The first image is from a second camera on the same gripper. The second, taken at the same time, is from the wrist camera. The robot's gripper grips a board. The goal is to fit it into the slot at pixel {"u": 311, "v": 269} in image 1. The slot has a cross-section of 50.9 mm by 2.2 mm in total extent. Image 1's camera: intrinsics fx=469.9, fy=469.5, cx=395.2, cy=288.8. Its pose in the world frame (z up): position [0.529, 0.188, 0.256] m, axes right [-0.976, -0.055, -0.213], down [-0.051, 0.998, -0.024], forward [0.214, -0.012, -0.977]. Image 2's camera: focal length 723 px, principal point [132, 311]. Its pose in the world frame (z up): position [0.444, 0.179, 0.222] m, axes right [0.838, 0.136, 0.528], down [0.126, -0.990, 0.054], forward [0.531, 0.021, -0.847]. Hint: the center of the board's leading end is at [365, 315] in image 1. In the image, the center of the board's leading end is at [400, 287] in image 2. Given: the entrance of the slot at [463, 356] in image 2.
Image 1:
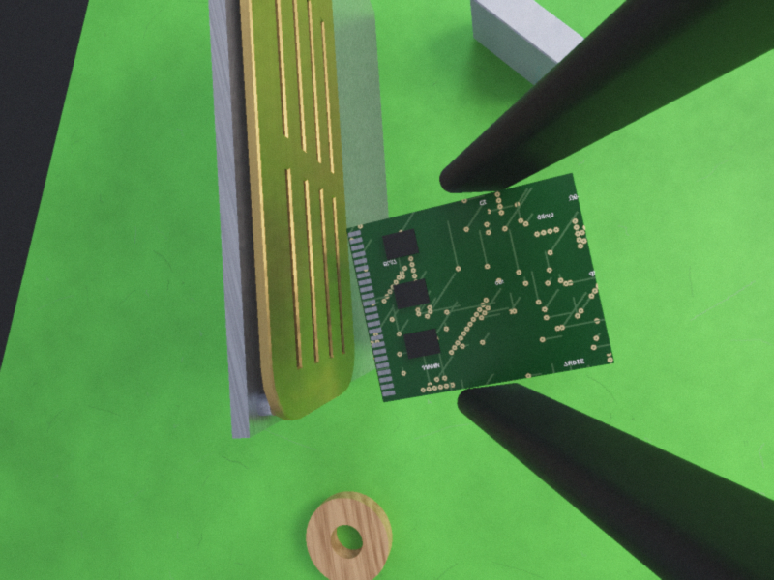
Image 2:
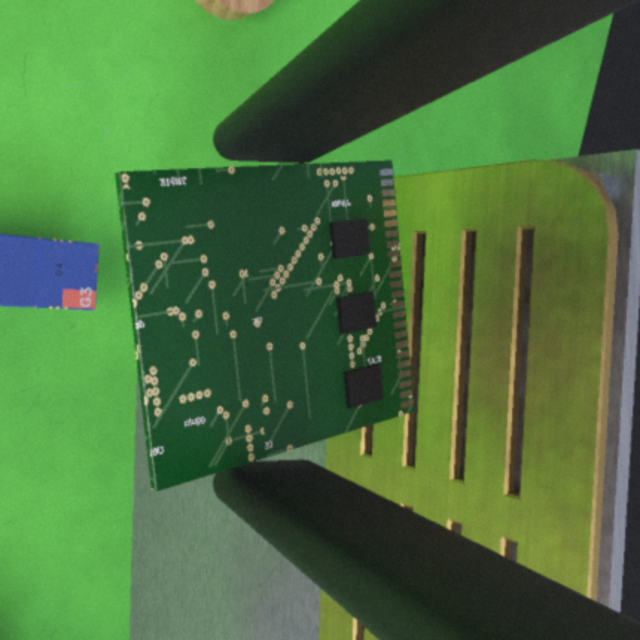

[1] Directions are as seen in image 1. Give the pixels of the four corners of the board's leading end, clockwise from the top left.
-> [346, 230], [347, 231], [383, 399], [382, 400]
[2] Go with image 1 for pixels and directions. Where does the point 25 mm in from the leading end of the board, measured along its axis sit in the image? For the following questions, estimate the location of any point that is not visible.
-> [451, 297]
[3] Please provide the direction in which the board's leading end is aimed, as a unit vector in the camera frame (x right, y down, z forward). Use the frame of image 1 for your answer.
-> [-0.96, 0.21, 0.19]
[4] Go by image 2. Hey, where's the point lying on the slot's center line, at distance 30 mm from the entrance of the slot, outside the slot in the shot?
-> [363, 361]
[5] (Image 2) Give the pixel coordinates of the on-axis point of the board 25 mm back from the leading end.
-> [309, 303]
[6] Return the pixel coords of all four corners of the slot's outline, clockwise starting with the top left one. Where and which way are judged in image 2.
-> [464, 231], [474, 230], [461, 481], [452, 478]
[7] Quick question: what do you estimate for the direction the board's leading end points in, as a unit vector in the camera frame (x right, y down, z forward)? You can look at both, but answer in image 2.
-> [0.85, -0.13, 0.51]
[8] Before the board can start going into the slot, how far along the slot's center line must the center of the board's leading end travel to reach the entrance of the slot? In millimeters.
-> 13.1 mm
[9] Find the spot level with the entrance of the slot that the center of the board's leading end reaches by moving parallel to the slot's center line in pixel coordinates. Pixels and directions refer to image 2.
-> [441, 288]
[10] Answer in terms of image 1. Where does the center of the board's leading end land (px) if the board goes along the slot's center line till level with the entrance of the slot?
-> [321, 318]
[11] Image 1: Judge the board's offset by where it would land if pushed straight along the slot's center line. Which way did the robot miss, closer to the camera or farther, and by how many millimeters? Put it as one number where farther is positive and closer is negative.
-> +5.1 mm
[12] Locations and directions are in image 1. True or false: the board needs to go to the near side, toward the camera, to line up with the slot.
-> True
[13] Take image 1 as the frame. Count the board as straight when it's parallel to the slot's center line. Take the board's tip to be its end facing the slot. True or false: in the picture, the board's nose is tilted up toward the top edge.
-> False
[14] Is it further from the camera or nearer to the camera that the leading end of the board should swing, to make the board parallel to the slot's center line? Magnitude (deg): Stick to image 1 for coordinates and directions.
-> 1.2 degrees further
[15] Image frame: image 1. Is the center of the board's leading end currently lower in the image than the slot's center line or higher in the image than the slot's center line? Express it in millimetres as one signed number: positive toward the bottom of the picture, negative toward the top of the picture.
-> 13.9
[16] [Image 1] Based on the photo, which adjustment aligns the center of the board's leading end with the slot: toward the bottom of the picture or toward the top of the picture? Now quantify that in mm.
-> 13.9 mm up
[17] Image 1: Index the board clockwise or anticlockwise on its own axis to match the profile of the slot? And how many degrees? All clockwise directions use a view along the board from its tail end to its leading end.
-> 3.1 degrees clockwise
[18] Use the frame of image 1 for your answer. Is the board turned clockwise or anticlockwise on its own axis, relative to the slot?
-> anticlockwise
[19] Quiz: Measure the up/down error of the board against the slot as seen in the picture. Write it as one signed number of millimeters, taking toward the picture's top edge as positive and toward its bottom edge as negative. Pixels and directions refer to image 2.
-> +14.1 mm
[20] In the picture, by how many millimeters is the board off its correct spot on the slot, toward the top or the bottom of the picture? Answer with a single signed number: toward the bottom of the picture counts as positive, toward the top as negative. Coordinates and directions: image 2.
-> -14.1 mm
